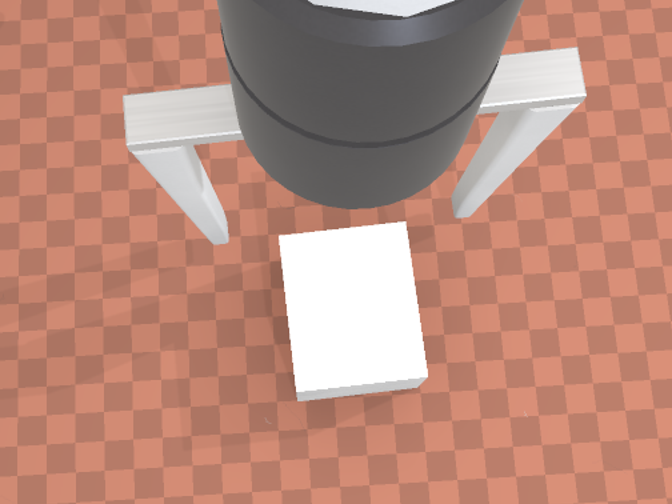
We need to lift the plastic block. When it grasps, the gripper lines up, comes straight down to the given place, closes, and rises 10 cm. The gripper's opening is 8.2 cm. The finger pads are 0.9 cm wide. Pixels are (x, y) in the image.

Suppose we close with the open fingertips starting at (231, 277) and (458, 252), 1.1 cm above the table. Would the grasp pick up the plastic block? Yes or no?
Yes
